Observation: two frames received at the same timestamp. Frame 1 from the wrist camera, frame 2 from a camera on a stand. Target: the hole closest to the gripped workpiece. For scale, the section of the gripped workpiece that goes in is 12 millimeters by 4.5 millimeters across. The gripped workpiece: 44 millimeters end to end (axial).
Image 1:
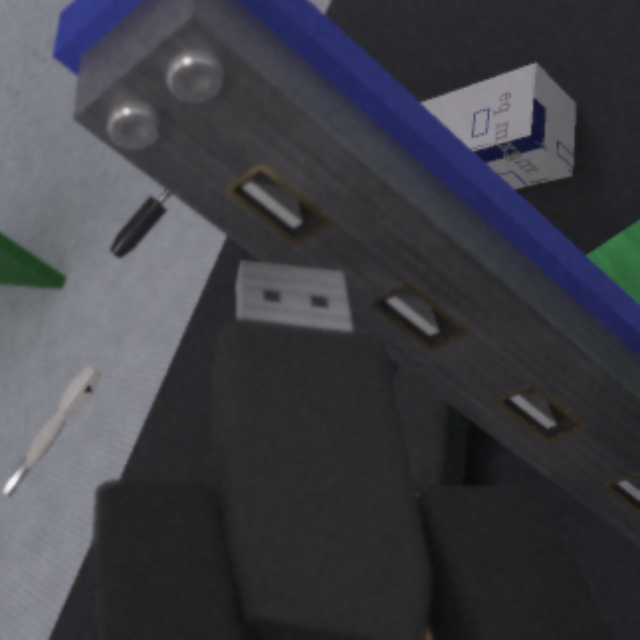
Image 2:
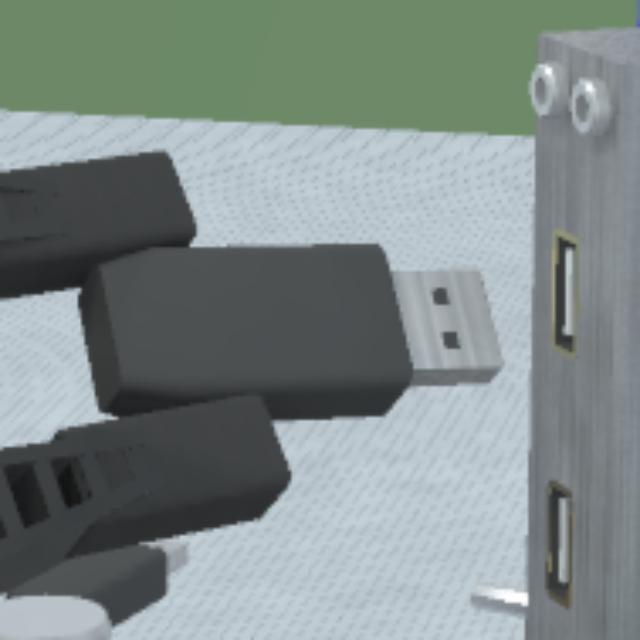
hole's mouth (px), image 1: (279, 205)
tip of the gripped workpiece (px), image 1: (288, 278)
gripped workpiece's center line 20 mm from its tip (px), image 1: (301, 414)
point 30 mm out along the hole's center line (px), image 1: (309, 410)
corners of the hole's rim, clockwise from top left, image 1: (230, 189), (260, 169), (326, 222), (296, 240)
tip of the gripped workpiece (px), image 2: (485, 326)
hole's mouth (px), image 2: (565, 294)
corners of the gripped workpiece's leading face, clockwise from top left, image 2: (481, 267), (505, 366), (489, 384), (465, 286)
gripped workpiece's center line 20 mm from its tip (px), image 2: (315, 332)
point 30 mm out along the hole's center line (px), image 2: (309, 320)
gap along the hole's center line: 0.8 cm
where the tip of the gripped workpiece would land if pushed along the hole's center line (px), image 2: (554, 318)
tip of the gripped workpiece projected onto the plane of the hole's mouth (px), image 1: (281, 229)

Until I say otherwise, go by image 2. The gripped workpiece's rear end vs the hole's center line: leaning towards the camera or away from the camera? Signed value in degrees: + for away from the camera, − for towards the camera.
-1

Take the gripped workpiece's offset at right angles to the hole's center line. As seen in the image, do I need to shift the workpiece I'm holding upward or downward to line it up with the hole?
upward

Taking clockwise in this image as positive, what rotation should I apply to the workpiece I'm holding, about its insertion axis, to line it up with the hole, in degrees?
+40°

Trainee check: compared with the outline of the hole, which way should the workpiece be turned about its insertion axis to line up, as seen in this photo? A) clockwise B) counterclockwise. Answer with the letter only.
A

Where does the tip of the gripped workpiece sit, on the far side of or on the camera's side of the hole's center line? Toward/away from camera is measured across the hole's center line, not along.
far side

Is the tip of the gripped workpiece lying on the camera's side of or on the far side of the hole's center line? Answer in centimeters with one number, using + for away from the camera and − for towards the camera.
0.3

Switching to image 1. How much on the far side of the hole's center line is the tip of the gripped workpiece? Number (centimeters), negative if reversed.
0.4
